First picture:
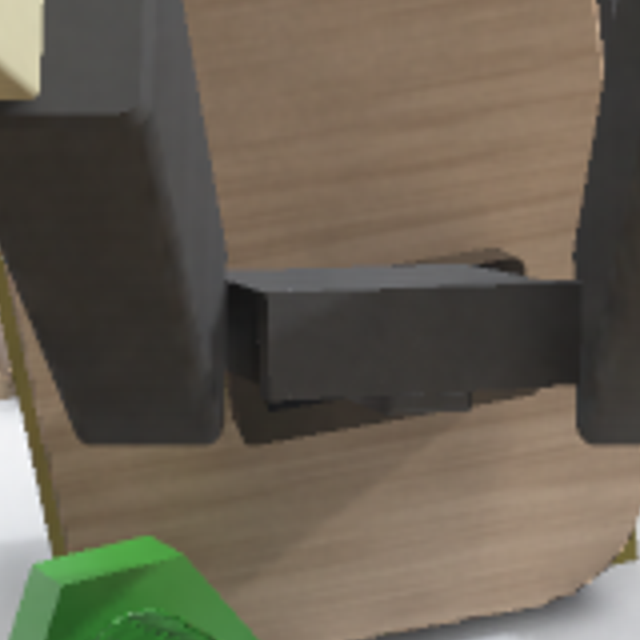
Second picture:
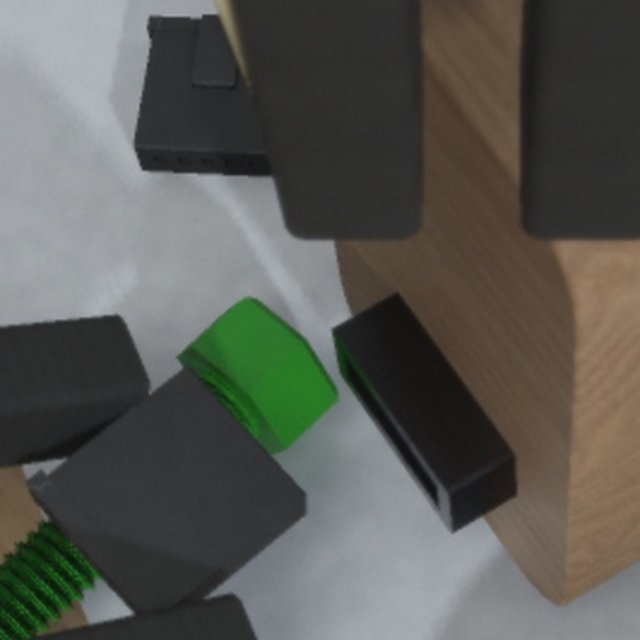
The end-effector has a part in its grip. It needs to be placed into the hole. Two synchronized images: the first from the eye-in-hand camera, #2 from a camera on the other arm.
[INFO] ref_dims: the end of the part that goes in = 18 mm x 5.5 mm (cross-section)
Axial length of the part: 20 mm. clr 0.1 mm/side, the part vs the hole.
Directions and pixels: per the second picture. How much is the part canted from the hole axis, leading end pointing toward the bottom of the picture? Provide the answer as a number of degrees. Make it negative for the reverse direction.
-9
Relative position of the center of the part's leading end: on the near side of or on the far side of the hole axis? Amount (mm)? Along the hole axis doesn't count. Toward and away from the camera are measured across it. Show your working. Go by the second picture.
Leading end at [248, 438], hole at [391, 431]
Gap along the axis ≈ 13.4 mm
Pushed straight in, it lands at [364, 373]
Its miss has a component of 5.3 px to the near side
Scale that way ≈ 1.83 px/mm
Offset = 5.3 / 1.83 = 2.9 mm
So: Near side, 2.9 mm
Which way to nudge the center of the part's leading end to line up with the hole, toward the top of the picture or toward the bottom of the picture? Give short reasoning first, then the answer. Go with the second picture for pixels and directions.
Leading end at [248, 438], hole at [391, 431]
Gap along the axis ≈ 13.4 mm
Pushed straight in, it lands at [364, 373]
Its miss has a component of 64.3 px toward the top of the picture
Scale that way ≈ 9.9 px/mm
Offset = 64.3 / 9.9 = 6.5 mm
So: Down
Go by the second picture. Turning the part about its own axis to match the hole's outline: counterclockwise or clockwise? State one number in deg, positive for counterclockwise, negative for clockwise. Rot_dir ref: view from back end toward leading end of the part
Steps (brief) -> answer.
Across its leading end, its midline runs from [190, 374] to [308, 503]
Matched to the hole, that would run from [191, 380] to [307, 498]
So it's rolled about 9° clockwise
So: +9
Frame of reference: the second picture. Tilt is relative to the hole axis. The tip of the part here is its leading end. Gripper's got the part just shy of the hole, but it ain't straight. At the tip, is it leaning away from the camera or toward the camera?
Away
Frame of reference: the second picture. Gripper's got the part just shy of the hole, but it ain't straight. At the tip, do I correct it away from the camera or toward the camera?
Toward
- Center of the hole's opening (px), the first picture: [382, 352]
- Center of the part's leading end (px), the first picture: [332, 310]
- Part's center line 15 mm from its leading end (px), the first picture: [405, 332]
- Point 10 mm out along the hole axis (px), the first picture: [403, 372]
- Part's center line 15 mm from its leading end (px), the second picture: [131, 533]
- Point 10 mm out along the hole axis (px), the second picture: [307, 480]
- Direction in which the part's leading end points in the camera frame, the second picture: [0.74, -0.63, 0.24]
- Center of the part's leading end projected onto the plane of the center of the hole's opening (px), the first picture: [309, 288]
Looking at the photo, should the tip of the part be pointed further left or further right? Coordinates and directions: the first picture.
It should be pointed further right.
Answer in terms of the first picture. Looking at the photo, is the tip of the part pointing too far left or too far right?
It's pointing too far left.
